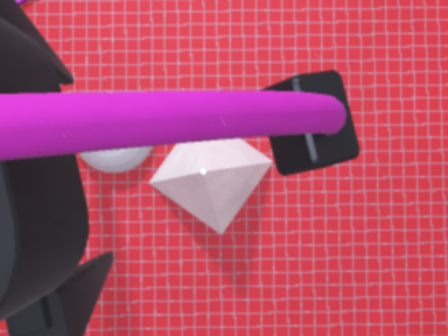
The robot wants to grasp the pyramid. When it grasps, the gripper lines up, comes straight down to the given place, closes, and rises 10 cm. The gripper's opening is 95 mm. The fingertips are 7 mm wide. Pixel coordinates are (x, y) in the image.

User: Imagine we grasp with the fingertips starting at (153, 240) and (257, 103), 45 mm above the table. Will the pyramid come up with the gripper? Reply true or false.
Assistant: true
